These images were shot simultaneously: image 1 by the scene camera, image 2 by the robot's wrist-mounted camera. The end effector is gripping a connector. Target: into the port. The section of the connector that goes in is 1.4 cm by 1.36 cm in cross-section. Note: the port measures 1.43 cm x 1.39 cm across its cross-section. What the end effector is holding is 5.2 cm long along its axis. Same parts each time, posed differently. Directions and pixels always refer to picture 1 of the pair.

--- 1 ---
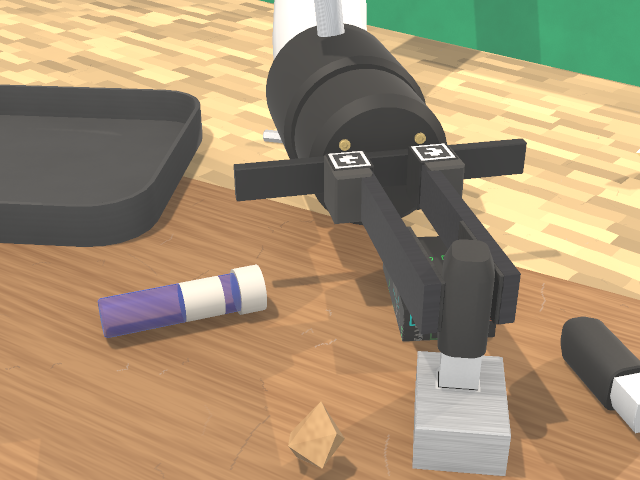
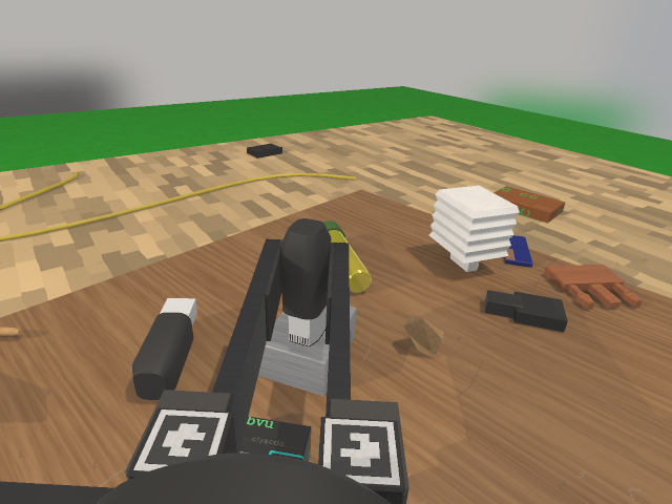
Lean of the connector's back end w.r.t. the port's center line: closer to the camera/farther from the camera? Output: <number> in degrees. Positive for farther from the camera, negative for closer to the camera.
0
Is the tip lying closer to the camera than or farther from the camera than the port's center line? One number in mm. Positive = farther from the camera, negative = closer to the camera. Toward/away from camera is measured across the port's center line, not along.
0.0

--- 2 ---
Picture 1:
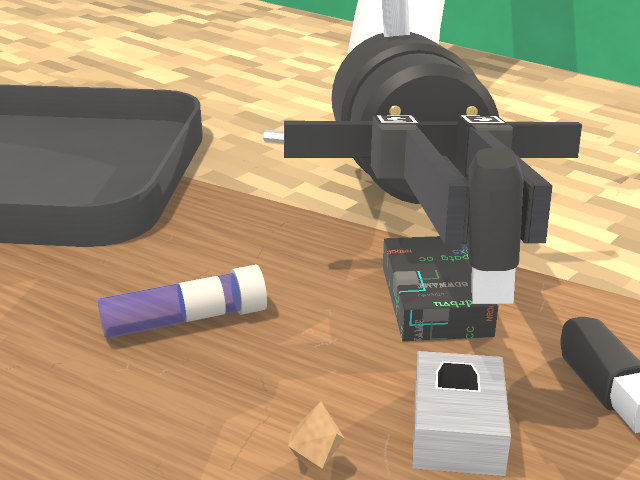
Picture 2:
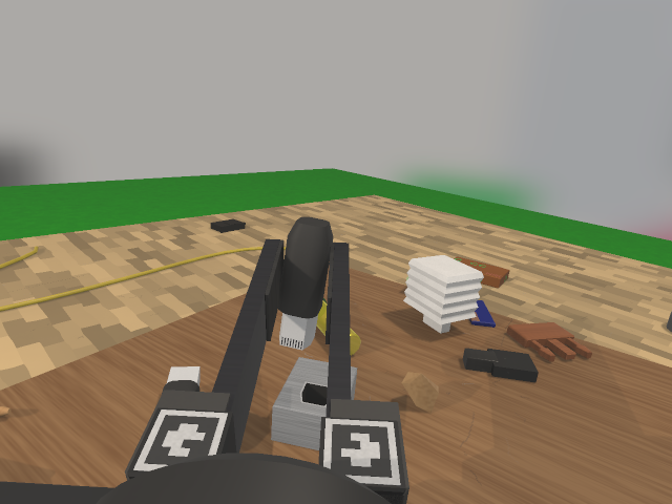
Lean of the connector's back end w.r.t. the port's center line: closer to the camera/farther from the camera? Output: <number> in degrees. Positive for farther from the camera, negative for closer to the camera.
-3
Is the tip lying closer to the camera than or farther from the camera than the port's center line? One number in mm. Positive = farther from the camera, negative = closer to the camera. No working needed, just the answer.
9.6

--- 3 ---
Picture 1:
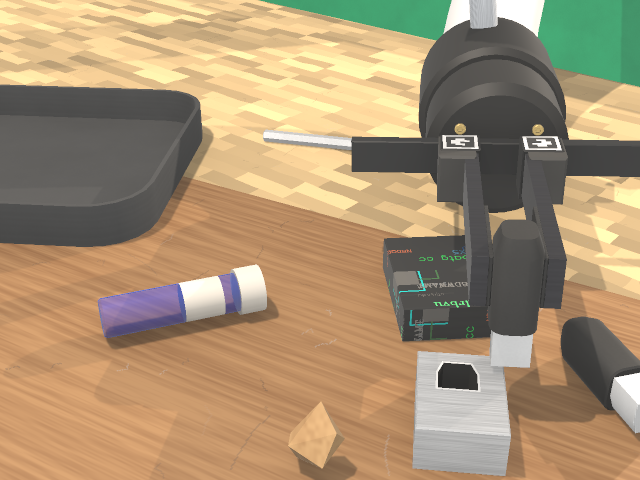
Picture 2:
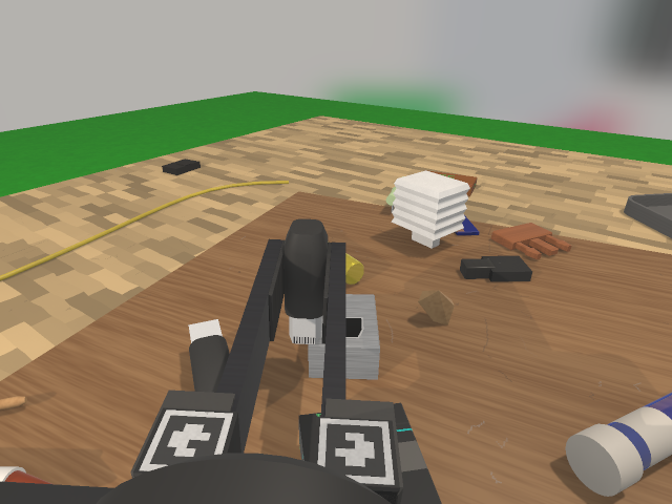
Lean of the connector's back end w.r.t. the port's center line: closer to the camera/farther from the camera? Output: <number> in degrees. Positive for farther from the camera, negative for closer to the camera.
1
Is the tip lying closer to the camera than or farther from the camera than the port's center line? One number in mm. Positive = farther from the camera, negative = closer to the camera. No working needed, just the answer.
11.9

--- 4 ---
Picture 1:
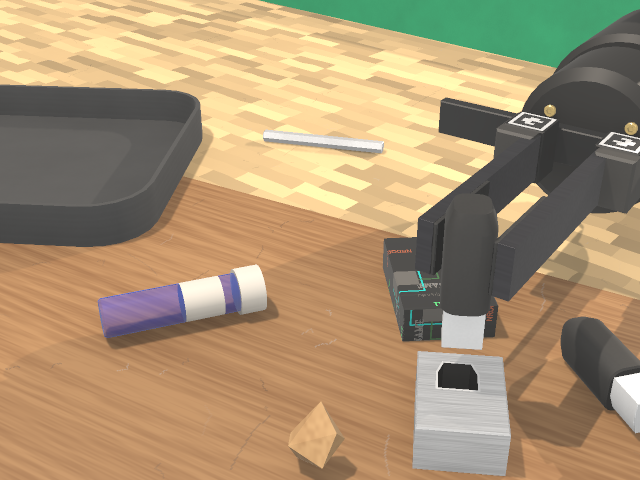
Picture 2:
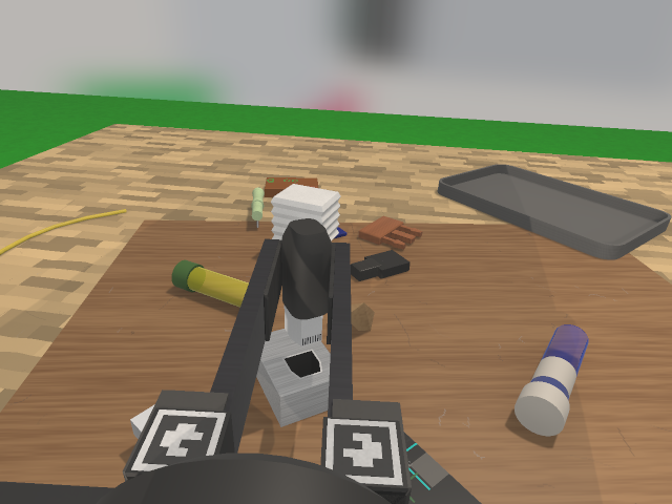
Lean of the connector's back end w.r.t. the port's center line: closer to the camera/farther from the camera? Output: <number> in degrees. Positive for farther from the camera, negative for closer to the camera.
0
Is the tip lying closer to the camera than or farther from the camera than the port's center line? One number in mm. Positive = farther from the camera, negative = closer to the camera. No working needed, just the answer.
0.0
